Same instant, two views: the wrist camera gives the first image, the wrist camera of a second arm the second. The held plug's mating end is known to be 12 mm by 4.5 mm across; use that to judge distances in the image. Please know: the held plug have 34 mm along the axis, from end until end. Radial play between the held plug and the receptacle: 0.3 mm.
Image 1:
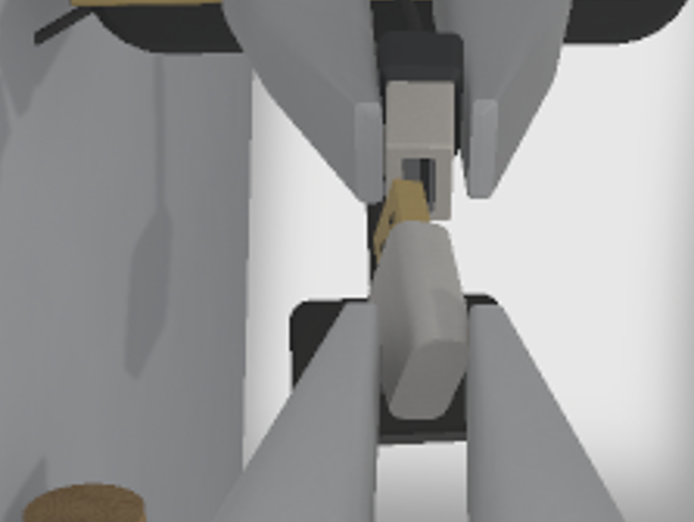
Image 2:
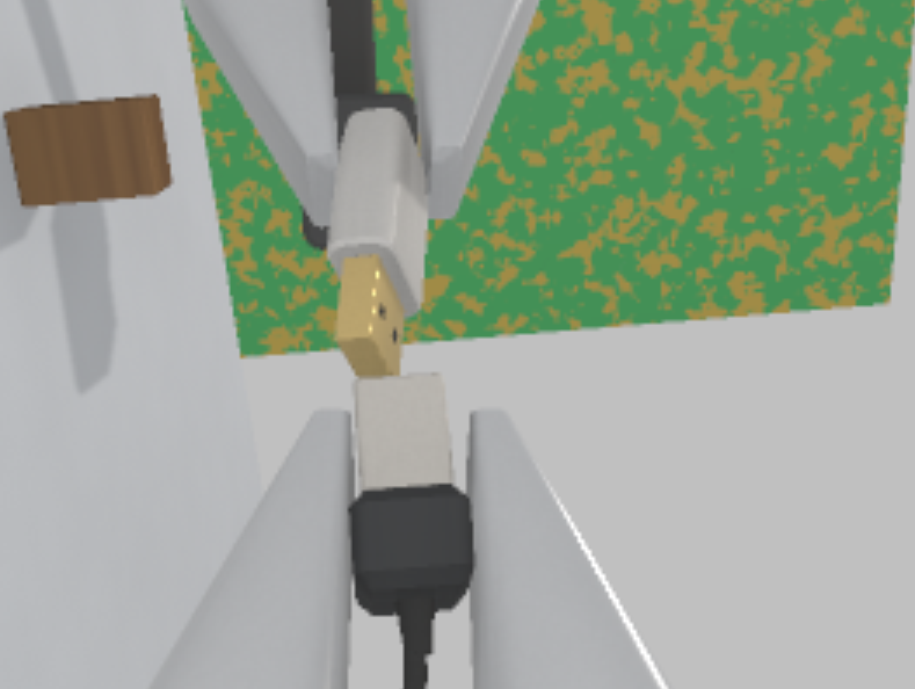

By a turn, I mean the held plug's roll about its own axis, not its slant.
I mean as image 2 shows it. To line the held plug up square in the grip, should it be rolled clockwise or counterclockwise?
Clockwise
